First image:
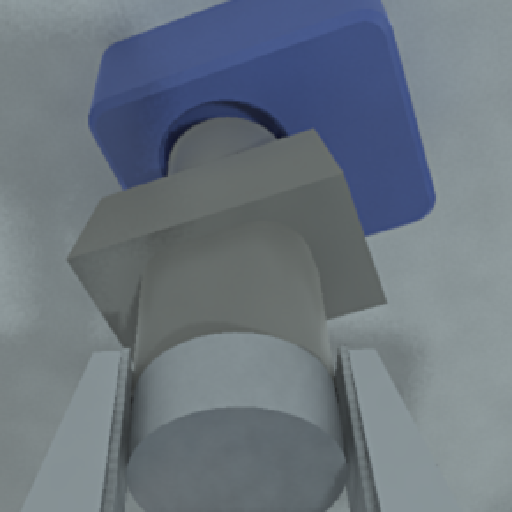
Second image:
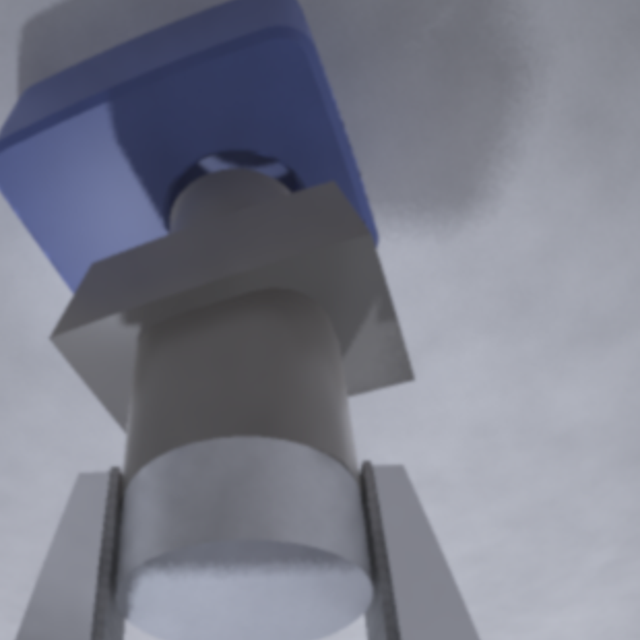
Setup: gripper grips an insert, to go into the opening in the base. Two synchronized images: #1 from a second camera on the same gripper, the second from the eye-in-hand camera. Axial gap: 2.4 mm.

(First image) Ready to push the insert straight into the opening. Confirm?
Yes. It's lined up and straight, so guide it straight in.
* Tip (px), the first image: (227, 165)
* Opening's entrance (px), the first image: (225, 159)
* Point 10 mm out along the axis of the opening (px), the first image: (226, 187)
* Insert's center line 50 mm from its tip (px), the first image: (232, 345)
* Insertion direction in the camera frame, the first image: [-0.01, -0.64, 0.77]
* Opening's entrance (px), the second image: (237, 214)
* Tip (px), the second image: (235, 221)
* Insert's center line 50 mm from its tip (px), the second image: (240, 436)
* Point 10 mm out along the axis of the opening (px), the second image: (237, 245)
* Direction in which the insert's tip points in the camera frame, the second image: [-0.02, -0.81, 0.59]
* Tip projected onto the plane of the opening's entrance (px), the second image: (235, 214)
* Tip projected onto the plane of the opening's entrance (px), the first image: (227, 159)
